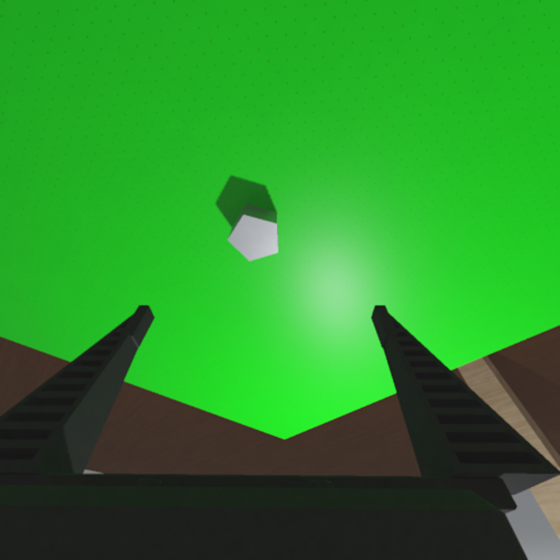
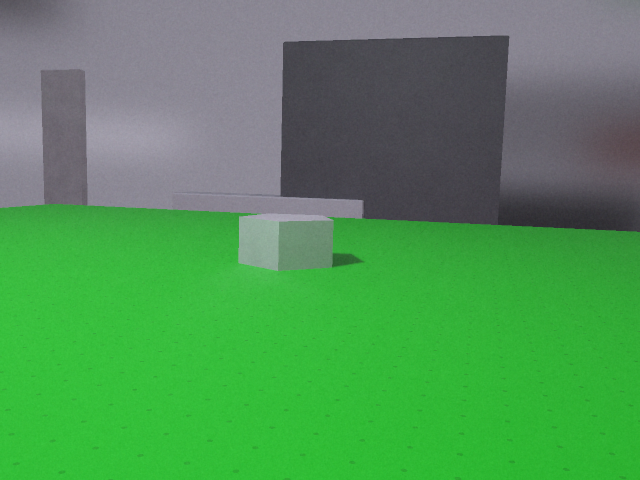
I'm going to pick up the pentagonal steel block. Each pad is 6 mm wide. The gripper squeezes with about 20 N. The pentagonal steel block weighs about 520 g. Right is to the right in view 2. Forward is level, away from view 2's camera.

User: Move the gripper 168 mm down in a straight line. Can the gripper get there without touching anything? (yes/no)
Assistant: yes
